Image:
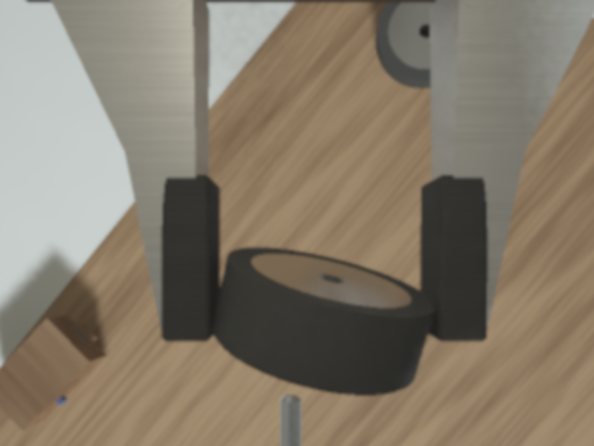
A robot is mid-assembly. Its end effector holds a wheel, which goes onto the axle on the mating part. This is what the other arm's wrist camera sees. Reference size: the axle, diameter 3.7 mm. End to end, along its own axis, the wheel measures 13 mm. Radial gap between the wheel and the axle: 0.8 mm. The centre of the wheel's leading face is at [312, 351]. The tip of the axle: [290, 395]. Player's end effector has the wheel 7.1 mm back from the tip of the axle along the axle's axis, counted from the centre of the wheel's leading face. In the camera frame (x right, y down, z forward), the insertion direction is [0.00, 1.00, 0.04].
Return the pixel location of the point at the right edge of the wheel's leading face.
[412, 374]

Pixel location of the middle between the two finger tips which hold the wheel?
[322, 335]

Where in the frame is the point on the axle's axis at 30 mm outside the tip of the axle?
[290, 218]

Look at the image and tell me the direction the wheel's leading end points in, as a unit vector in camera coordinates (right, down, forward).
[-0.23, 0.94, 0.24]

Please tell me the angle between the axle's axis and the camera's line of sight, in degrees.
79

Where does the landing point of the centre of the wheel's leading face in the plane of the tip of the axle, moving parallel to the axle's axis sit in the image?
[312, 392]

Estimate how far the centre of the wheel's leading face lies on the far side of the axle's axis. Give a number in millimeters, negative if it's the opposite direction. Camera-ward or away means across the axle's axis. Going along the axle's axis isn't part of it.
2.9

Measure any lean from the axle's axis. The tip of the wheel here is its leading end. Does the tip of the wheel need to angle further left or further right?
Further right

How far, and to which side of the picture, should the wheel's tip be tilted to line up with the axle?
13° to the right

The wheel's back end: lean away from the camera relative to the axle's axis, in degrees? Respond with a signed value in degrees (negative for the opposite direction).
-12

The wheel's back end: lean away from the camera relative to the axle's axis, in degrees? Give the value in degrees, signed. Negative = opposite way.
-12

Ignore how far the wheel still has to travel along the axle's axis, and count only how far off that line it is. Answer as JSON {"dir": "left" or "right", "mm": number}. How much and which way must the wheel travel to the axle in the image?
{"dir": "left", "mm": 3.8}
